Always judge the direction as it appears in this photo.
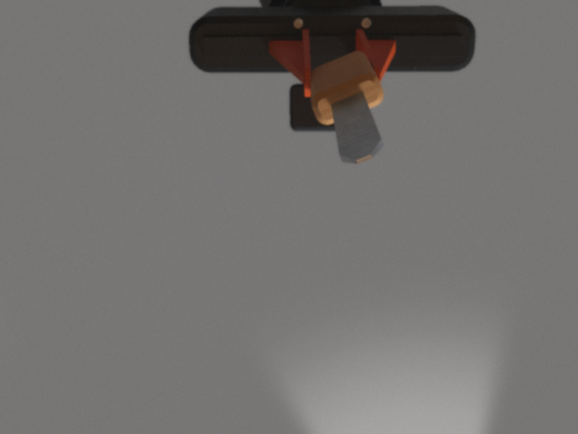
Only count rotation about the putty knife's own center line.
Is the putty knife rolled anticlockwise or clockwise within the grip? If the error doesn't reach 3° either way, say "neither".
anticlockwise

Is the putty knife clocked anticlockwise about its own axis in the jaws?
yes
